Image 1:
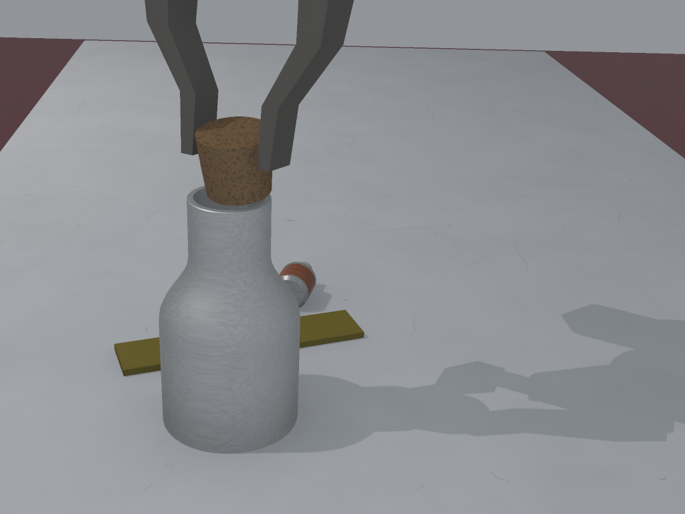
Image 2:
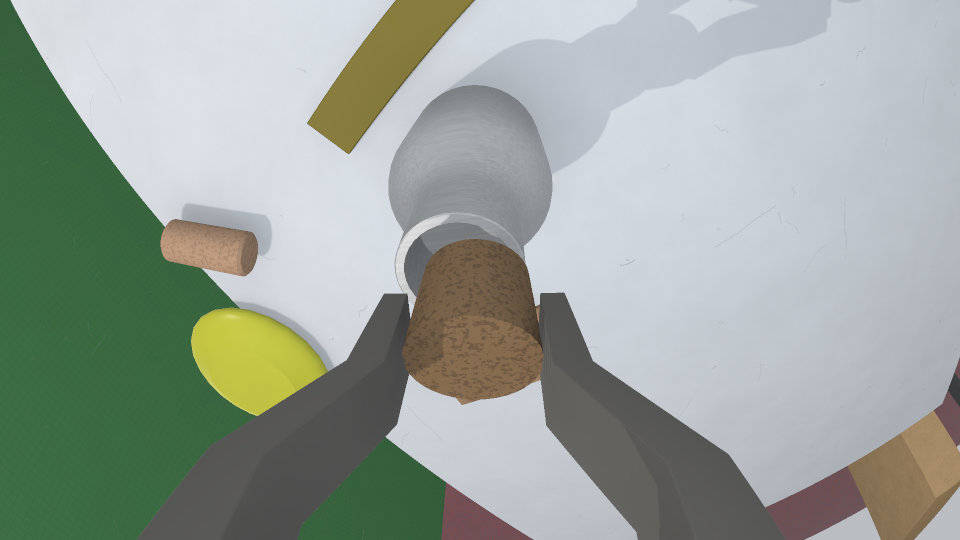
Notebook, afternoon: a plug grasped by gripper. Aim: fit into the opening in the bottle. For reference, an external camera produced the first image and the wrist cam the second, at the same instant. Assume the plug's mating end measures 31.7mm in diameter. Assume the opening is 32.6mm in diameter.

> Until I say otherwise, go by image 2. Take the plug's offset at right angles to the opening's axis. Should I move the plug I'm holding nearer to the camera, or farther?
I should move it farther.

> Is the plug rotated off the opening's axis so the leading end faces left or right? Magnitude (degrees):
left, 1°

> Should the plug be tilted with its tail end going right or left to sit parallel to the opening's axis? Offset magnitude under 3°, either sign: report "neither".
neither

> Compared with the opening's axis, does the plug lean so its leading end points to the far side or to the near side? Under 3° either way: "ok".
near side
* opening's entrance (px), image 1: [229, 196]
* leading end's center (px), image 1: [239, 189]
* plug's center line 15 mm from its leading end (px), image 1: [236, 159]
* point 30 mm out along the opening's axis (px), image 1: [228, 133]
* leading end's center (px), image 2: [476, 280]
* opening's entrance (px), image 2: [459, 272]
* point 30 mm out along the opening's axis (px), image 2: [451, 344]
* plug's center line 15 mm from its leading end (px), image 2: [474, 320]
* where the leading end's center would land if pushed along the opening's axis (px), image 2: [477, 271]
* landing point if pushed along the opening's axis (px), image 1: [239, 198]

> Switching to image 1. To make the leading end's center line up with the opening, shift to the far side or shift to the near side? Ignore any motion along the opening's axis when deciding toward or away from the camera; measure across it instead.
far side
